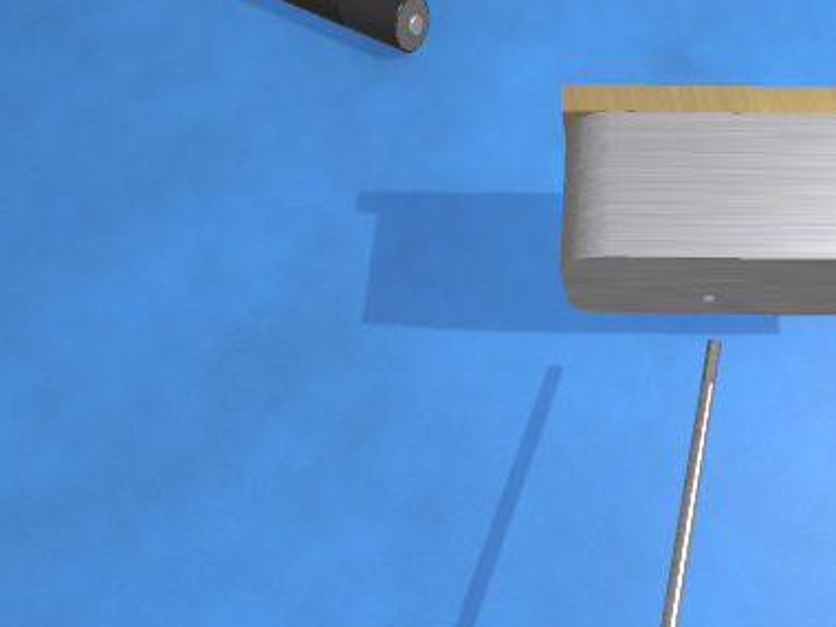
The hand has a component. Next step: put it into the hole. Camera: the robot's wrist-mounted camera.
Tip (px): (714,340)
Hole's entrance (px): (710,298)
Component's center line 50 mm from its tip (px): (674,591)
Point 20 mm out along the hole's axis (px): (714,387)
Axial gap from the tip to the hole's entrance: 10 mm
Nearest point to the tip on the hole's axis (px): (712,341)
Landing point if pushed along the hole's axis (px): (713,297)
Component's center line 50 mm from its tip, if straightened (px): (724,594)
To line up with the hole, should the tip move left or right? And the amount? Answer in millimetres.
Left, 1 mm
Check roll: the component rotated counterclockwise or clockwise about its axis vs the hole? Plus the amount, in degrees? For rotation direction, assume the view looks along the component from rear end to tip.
Can't tell exactly from this view: probably between 12.0 deg clockwise and 59.0 deg counterclockwise. I'd look again from closer, or from another side.
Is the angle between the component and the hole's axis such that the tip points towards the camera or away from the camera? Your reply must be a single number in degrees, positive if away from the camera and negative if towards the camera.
7.9
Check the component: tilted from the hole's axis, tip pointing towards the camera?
No
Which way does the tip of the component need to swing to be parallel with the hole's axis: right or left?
Left
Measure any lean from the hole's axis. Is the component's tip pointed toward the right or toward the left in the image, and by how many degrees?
Toward the right, 10.5°
